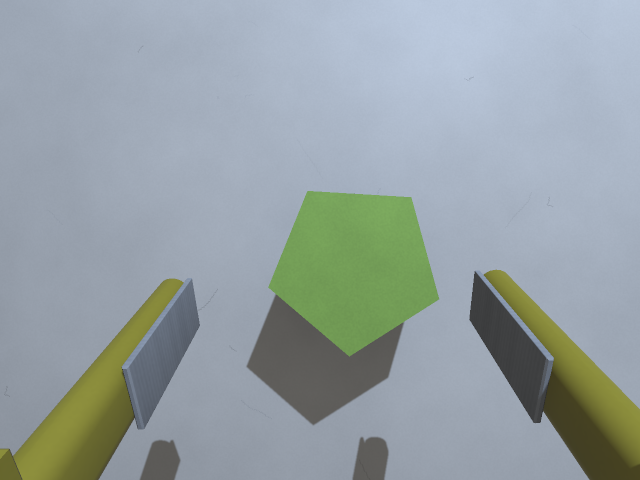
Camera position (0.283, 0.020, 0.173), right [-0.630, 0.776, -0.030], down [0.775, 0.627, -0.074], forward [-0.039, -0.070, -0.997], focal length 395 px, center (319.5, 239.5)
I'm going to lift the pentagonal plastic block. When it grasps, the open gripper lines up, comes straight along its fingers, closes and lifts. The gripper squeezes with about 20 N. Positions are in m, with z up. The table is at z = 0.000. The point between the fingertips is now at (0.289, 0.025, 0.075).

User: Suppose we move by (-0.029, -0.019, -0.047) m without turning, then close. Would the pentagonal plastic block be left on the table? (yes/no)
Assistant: no

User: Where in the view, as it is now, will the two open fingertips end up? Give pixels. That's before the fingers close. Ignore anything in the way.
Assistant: (251, 199) and (434, 193)
